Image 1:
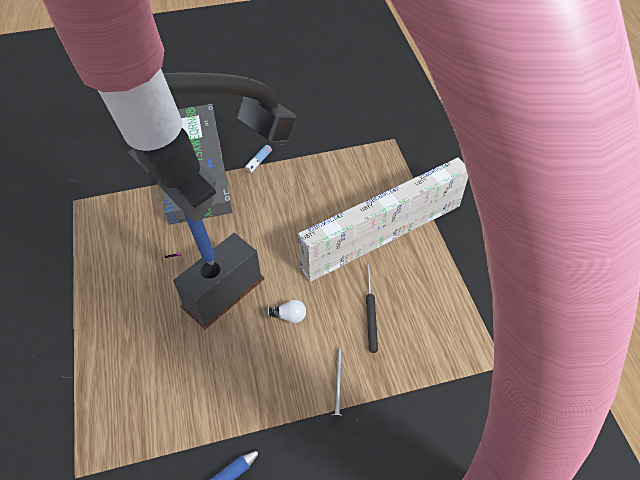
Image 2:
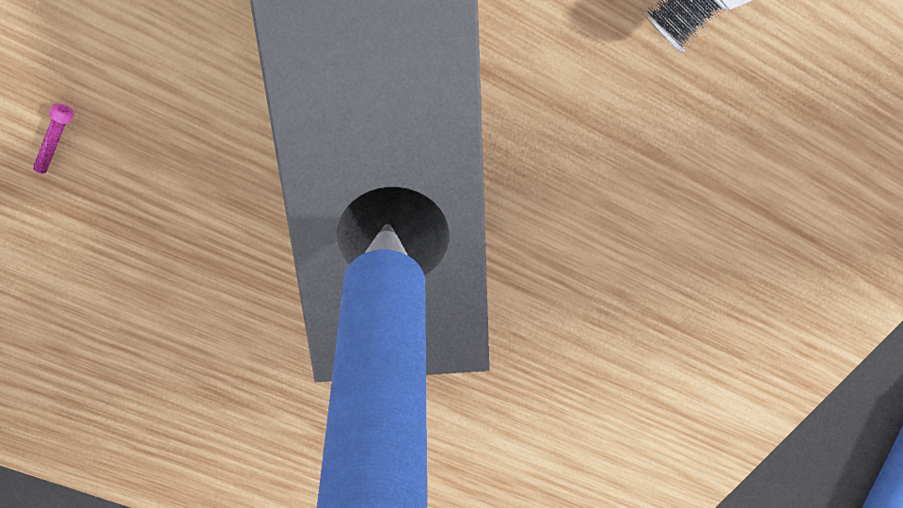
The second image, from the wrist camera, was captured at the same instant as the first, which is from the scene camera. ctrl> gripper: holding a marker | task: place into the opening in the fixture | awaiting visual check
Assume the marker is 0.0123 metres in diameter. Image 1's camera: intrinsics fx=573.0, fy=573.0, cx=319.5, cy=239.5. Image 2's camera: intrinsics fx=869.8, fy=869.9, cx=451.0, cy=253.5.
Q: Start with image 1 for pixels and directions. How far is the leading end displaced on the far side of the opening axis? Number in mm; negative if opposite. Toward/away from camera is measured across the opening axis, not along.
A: +2.2

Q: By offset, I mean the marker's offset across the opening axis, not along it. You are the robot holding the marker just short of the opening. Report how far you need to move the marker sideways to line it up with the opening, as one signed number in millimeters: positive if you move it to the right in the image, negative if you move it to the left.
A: -3.0 mm

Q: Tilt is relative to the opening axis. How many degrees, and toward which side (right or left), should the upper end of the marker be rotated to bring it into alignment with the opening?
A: 3° to the right

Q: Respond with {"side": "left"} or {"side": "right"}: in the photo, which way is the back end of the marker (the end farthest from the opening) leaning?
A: {"side": "left"}

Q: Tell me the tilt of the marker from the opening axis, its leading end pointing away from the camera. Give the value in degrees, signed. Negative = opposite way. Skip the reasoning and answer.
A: +1
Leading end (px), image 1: (212, 265)
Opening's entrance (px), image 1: (210, 270)
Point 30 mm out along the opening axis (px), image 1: (204, 252)
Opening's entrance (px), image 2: (393, 236)
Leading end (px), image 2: (387, 227)
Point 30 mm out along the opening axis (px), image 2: (390, 344)
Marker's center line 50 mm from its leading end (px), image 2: (375, 458)
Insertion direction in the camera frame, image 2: [-0.04, -0.52, 0.85]
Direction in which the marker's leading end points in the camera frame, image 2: [-0.03, -0.57, 0.82]
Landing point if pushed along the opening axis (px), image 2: (387, 218)
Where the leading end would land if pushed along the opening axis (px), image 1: (212, 267)

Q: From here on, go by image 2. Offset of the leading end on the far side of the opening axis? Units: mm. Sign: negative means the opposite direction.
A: -3.6

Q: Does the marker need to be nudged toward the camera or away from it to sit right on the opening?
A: Away from it
